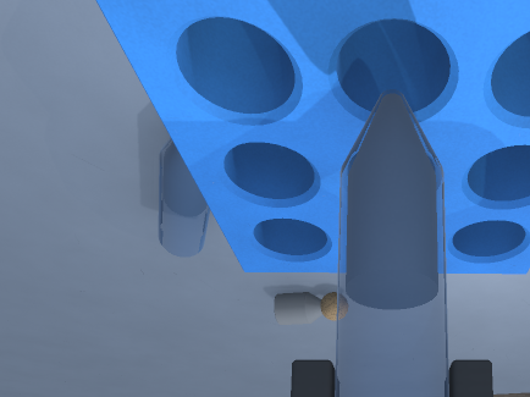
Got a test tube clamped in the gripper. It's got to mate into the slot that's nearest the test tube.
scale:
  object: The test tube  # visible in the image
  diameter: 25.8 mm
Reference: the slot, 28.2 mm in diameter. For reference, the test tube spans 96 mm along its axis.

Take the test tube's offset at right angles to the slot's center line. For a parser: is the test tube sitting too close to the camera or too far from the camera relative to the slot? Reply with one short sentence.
It is too far from the camera.
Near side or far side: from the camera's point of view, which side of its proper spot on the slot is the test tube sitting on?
Far side
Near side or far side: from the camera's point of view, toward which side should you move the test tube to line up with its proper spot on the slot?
Near side
